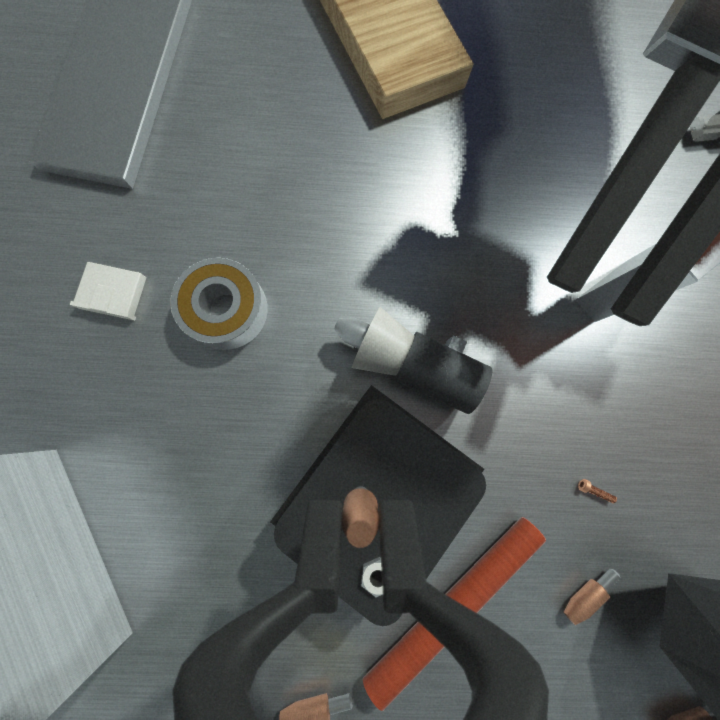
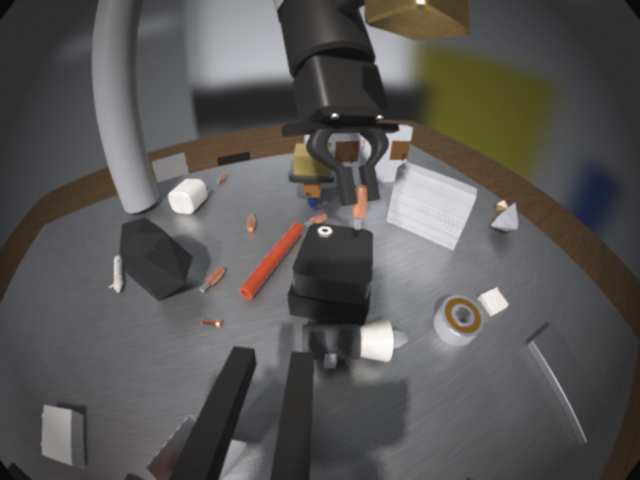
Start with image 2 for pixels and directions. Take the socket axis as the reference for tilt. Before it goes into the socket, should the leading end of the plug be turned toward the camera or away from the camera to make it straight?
away

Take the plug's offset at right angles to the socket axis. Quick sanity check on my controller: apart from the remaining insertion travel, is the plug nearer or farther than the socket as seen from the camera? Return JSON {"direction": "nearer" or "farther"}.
{"direction": "nearer"}

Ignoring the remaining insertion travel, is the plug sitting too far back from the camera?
No.

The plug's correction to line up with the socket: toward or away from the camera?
Away

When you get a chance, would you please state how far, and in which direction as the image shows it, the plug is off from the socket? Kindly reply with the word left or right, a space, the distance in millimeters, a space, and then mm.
right 24.7 mm

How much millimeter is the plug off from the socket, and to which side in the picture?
24.7 mm to the right

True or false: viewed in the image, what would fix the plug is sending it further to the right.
False
